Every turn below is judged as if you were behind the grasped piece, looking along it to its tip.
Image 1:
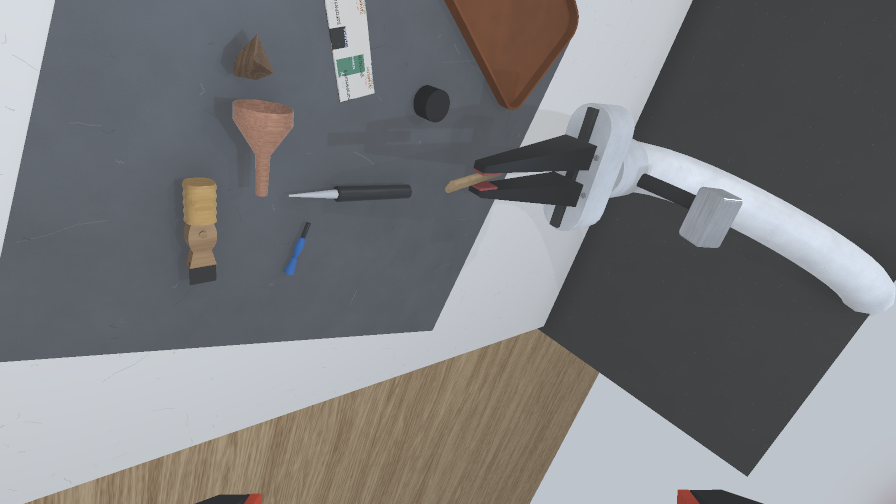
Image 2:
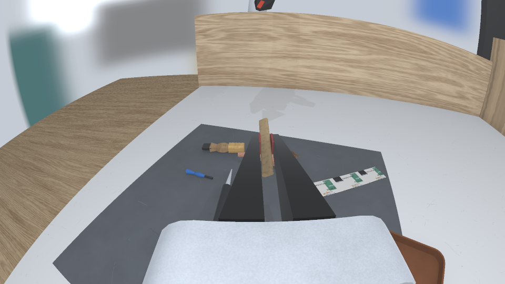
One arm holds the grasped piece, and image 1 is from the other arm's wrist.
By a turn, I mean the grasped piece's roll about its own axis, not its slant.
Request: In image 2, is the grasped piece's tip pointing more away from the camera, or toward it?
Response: away

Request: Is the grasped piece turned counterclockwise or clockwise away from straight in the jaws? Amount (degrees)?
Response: 29° counterclockwise

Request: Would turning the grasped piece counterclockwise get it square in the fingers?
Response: no
